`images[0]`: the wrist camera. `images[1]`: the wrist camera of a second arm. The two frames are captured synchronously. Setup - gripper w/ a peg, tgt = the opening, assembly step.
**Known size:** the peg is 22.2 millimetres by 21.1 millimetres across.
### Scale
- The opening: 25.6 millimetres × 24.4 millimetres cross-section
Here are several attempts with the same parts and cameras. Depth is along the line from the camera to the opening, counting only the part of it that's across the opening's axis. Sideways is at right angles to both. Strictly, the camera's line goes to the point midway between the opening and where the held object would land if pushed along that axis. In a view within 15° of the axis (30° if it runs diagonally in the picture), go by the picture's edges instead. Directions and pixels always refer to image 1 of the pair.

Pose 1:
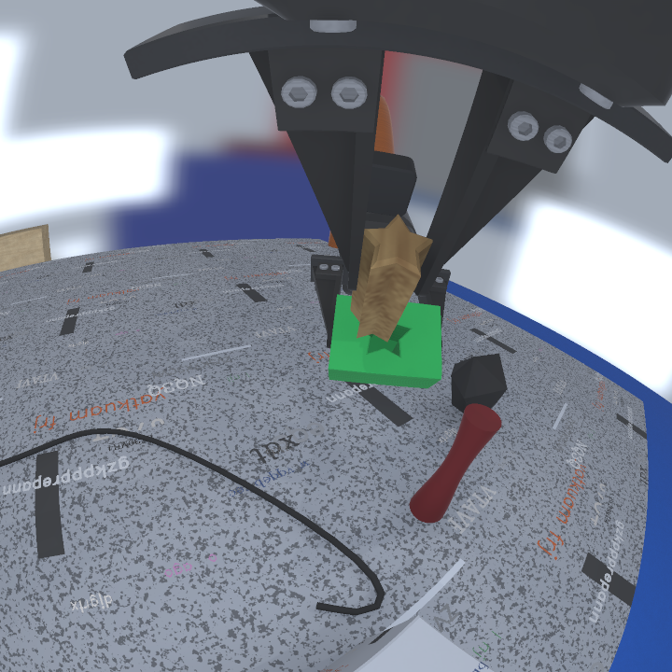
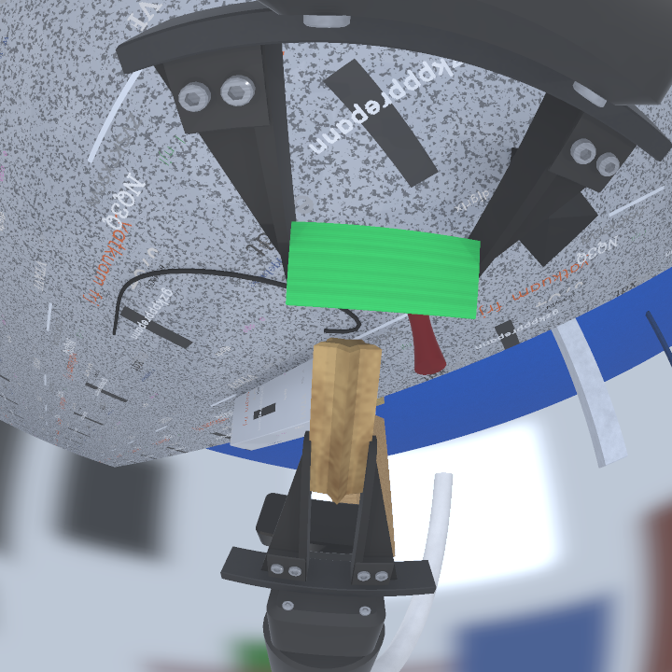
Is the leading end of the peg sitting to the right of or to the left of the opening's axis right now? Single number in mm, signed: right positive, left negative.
-7.0
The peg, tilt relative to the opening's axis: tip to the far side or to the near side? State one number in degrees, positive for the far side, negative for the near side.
2.0
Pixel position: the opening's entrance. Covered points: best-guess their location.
(385, 333)
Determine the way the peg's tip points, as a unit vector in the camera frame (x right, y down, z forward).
[0.00, 0.32, 0.95]
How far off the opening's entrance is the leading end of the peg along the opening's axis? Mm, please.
11.4 mm

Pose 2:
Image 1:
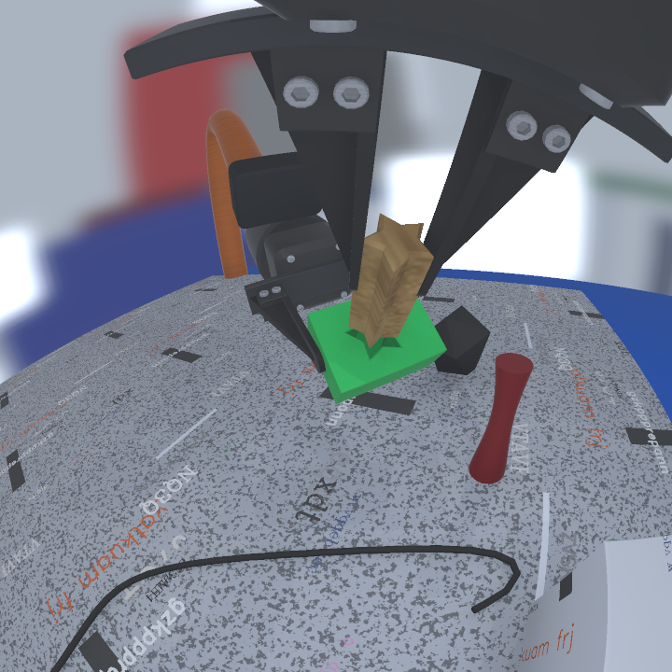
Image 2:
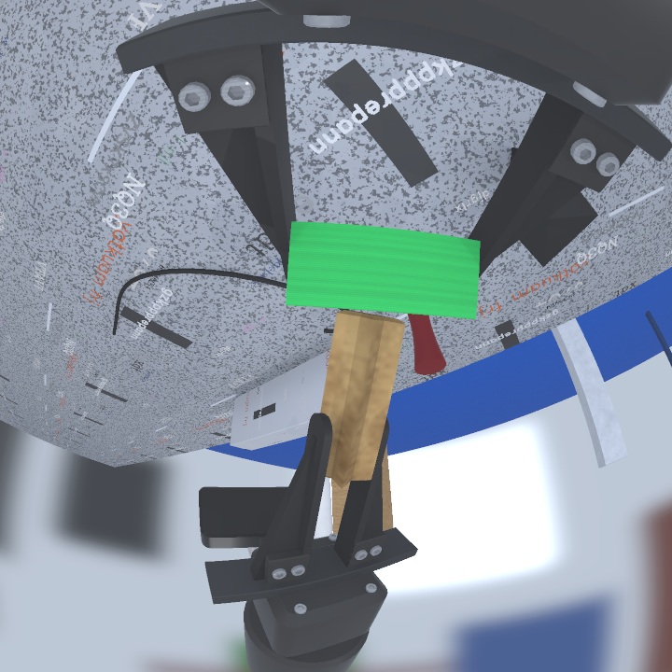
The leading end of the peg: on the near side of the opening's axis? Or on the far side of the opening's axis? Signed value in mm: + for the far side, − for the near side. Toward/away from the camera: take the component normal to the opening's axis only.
1.2
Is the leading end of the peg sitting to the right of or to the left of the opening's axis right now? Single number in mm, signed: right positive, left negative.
-1.8
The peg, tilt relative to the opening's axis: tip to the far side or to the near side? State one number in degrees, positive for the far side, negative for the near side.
4.0
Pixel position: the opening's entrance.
(375, 331)
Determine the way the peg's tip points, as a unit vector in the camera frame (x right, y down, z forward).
[-0.01, 0.39, 0.92]
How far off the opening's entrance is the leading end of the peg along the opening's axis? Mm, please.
1.6 mm

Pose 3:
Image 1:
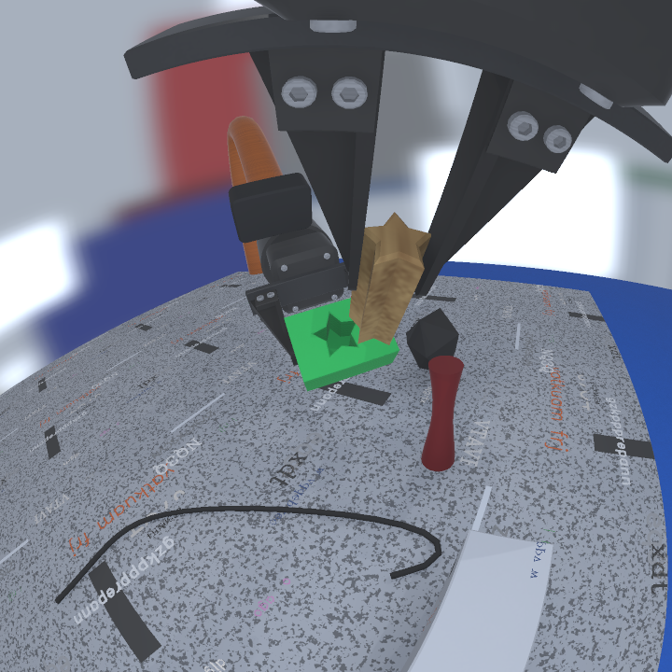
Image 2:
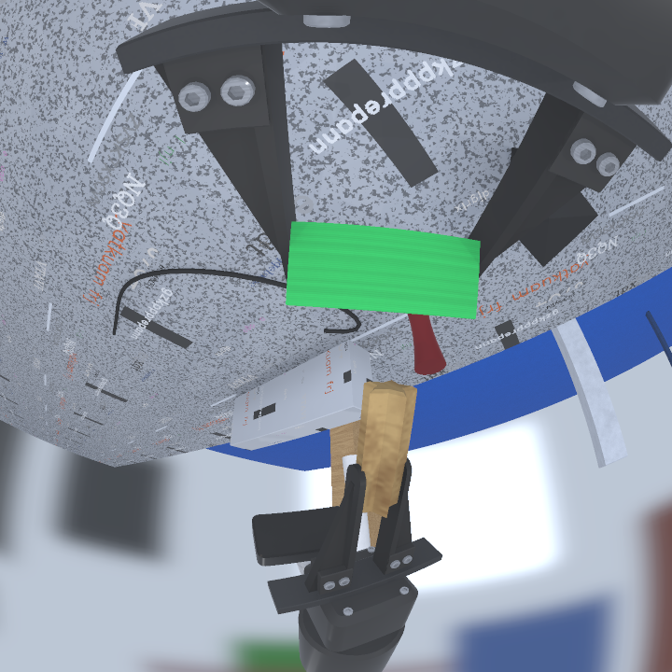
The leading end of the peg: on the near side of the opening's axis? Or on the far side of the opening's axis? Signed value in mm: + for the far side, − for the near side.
-6.6
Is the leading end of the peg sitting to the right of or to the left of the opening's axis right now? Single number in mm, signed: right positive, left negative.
17.0
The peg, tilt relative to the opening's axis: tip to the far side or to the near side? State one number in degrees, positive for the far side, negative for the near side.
0.0
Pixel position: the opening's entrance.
(337, 333)
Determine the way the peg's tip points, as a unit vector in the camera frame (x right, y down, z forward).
[-0.01, 0.39, 0.92]
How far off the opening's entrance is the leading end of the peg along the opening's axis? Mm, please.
29.8 mm

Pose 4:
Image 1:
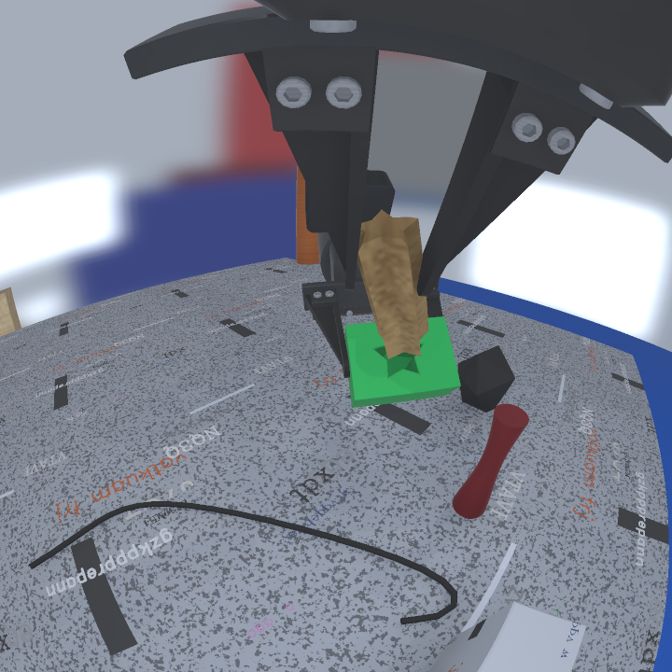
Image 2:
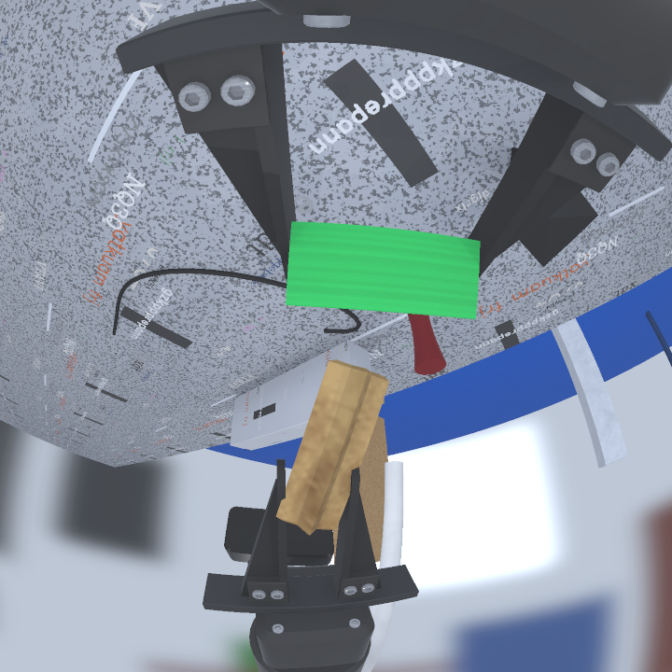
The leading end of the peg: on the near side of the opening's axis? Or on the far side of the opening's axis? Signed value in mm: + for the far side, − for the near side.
-2.4
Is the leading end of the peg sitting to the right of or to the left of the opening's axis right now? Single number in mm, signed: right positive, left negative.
-1.7
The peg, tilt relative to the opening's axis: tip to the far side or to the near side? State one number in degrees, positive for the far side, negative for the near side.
-2.2
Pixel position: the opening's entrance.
(400, 354)
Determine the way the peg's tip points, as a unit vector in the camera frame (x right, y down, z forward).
[0.28, 0.57, 0.77]
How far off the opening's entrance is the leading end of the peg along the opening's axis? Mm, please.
20.4 mm
